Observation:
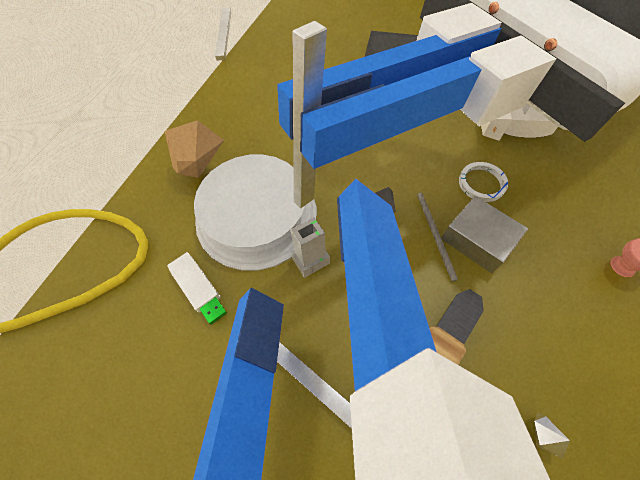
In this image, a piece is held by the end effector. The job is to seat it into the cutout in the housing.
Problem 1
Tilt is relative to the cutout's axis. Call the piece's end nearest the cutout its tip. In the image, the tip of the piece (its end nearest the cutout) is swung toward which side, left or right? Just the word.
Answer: left
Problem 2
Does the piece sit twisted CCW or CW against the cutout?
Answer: It sits twisted 13° CCW.
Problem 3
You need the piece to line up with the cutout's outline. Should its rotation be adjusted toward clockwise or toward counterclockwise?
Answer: It should be adjusted toward clockwise.
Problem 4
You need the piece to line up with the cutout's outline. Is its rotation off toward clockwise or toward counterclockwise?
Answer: It's off toward counterclockwise.
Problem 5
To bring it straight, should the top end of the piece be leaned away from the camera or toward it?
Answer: Lean it 2 degrees toward the camera.
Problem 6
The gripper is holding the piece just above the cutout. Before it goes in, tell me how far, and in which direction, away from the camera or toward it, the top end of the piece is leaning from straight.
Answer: 2 degrees, away from the camera
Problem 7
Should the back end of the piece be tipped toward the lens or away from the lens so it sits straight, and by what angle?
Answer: Toward the lens, 2°
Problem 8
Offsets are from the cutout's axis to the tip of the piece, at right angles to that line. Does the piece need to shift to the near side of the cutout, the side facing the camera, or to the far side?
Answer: near
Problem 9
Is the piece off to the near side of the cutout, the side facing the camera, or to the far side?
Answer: far
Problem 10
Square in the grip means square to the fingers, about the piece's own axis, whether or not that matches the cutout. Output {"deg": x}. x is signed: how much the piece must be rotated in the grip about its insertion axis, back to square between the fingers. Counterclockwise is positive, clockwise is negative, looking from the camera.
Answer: {"deg": -13}
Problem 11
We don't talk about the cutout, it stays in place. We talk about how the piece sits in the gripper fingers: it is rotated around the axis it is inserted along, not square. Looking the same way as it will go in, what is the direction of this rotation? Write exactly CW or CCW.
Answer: CCW
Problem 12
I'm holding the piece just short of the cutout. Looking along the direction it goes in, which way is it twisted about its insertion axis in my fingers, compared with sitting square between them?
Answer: Counterclockwise
